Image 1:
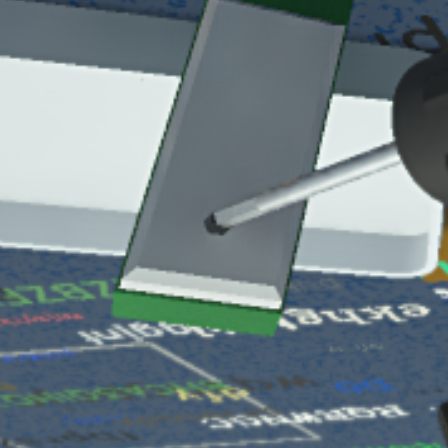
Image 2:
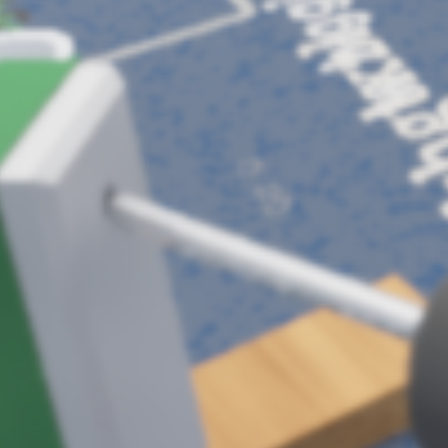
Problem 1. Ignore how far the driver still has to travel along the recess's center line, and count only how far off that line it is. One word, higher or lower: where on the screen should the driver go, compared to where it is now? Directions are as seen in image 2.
higher
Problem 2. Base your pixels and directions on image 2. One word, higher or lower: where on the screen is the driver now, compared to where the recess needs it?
lower
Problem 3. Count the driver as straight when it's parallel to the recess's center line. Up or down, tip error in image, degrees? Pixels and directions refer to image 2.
Up 14.8°
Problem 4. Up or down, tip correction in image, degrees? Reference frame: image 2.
Down 14.8°
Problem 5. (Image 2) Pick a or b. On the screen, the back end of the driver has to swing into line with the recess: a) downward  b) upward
b
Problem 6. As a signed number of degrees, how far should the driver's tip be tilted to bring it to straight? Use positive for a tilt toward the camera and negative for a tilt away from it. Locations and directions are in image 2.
+26.5°
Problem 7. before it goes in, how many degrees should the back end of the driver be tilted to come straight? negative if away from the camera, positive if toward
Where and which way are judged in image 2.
-26.5°
